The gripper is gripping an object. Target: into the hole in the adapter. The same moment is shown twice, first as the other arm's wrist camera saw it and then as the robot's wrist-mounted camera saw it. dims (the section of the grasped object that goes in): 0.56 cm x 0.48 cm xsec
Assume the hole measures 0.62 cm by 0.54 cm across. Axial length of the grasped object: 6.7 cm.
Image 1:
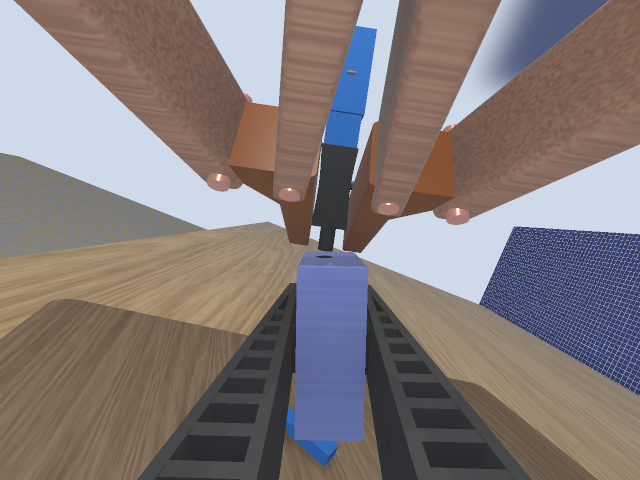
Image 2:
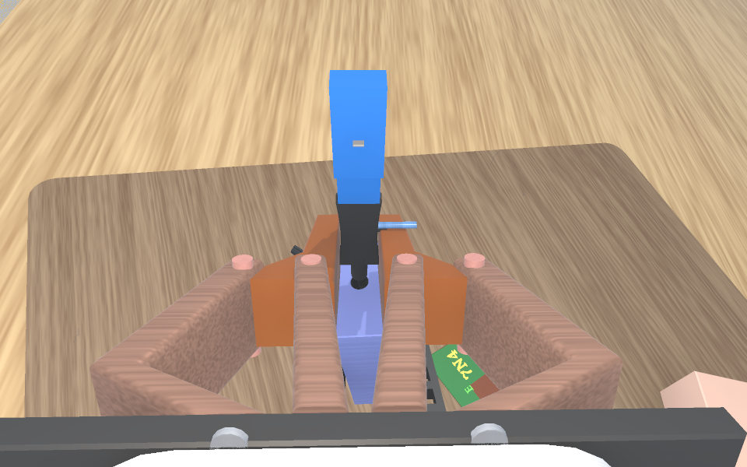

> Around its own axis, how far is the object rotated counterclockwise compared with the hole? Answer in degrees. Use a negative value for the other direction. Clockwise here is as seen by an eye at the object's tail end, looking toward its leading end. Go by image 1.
1
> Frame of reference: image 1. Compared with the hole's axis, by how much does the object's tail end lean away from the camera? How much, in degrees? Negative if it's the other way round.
0
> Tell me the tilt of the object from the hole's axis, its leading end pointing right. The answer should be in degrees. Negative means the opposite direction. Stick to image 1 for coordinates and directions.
-7
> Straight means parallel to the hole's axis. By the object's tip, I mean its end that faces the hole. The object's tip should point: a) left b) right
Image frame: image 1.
b
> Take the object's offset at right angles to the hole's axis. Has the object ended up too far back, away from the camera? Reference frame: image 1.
Yes
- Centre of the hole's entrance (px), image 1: (324, 256)
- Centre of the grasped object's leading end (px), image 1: (325, 250)
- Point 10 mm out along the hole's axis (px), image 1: (325, 225)
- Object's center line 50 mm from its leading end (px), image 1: (348, 89)
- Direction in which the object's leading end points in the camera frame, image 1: [-0.14, 0.99, 0.07]
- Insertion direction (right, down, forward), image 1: [-0.02, 1.00, 0.07]
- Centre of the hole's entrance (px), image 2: (359, 281)
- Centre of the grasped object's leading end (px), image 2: (359, 274)
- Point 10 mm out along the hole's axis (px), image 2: (355, 261)
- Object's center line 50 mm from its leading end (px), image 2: (358, 143)
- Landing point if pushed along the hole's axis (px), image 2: (360, 278)
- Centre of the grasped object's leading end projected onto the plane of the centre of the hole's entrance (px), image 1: (325, 256)
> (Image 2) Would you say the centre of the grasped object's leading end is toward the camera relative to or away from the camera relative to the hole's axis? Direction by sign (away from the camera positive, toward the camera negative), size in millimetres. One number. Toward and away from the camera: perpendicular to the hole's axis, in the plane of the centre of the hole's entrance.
1
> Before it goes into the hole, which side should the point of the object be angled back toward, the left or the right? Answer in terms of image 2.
It should be angled back toward the right.
